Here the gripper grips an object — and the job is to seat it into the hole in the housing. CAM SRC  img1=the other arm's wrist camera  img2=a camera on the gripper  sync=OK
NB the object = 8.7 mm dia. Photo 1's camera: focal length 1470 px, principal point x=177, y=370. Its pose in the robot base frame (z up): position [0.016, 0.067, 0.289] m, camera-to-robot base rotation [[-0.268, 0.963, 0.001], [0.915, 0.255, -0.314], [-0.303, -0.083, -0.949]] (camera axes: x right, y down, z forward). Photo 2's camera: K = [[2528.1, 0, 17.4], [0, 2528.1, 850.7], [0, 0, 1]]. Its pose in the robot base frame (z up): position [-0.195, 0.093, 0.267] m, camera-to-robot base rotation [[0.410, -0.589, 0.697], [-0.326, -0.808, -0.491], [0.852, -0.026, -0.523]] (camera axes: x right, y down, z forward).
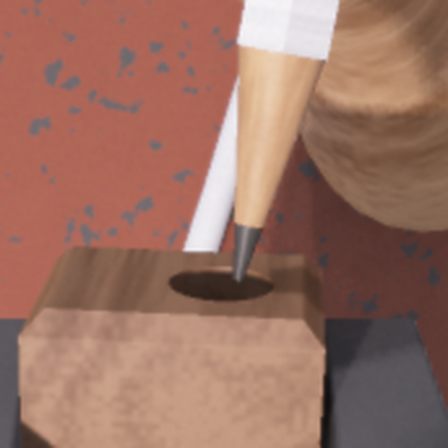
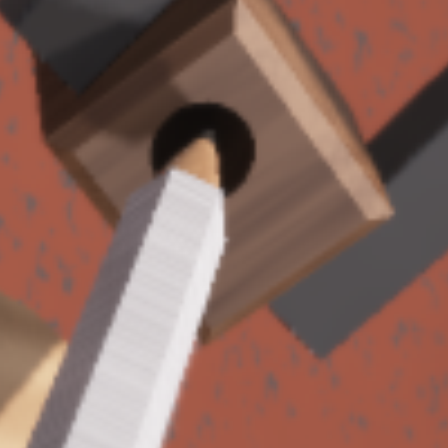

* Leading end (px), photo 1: x=238, y=279
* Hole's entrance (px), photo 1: x=221, y=283
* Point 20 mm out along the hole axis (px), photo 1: x=228, y=60
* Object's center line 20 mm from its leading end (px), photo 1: x=282, y=52
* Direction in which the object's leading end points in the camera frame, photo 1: [-0.18, 0.96, 0.23]
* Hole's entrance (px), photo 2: x=202, y=153
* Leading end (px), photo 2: x=208, y=134
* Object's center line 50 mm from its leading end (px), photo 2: x=122, y=370
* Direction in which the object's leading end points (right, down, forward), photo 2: [0.19, -0.57, 0.80]
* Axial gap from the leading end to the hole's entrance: 1.0 mm
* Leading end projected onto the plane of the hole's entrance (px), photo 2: x=207, y=130
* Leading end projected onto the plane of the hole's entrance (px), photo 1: x=237, y=290
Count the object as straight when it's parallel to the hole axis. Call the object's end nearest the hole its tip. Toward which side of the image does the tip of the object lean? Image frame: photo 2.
Right
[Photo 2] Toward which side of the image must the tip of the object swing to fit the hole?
Left
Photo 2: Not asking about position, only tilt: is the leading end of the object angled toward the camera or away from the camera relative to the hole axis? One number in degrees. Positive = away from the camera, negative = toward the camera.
4.5
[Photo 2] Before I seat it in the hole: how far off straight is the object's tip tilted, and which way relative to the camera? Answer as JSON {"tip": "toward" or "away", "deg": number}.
{"tip": "away", "deg": 4.5}
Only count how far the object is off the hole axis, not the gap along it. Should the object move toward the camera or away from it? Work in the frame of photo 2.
away
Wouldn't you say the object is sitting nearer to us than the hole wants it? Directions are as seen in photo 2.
Yes
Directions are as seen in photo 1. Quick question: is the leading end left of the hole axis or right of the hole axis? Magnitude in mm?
Right, 1.5 mm
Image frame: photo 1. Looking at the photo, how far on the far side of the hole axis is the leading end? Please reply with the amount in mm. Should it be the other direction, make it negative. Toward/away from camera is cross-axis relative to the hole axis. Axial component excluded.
-1.6
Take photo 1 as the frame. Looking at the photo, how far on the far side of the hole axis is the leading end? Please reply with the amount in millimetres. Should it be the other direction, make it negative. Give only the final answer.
-1.6
